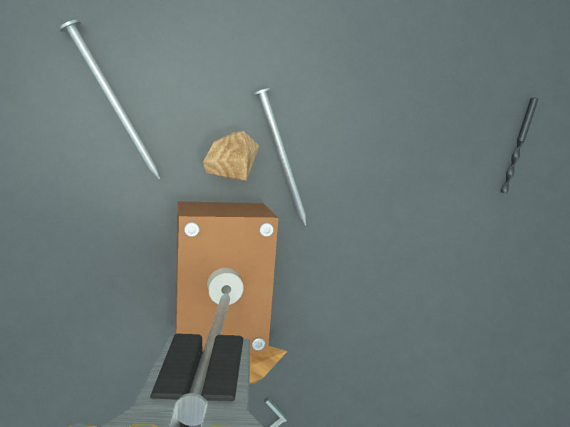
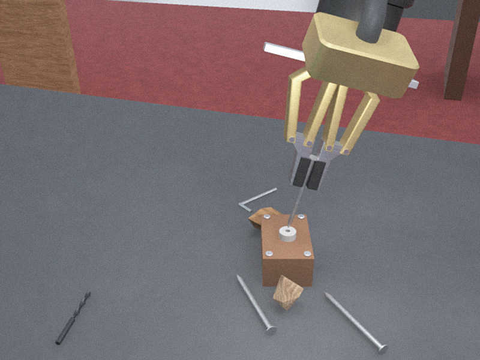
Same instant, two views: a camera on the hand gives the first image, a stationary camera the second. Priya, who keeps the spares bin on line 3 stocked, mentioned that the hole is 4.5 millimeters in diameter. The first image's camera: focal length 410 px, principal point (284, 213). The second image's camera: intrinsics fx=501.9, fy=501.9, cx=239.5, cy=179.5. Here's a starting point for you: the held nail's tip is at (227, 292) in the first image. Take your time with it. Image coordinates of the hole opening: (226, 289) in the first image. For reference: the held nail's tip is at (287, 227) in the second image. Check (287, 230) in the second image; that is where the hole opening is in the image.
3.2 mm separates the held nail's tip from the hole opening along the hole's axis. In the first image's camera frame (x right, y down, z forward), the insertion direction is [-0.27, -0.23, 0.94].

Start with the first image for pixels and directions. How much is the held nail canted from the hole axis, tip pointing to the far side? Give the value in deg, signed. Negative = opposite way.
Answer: 4
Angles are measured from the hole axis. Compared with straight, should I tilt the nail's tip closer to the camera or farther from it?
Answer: Closer to the camera.
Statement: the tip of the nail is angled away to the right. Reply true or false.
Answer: true
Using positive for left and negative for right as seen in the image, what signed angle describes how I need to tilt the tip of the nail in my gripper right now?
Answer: 14°
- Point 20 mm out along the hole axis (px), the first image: (232, 310)
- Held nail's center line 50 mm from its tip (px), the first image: (207, 357)
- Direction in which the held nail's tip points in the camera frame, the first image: [-0.01, -0.23, 0.97]
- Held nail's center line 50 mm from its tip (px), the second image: (304, 181)
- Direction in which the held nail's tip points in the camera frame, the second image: [-0.25, 0.84, 0.48]
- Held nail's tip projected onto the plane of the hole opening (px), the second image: (287, 230)
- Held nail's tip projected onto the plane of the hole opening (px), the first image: (226, 289)
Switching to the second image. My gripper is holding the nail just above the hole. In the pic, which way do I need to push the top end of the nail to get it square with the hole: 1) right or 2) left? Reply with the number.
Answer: 2
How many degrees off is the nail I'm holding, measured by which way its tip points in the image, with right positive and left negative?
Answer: -15°
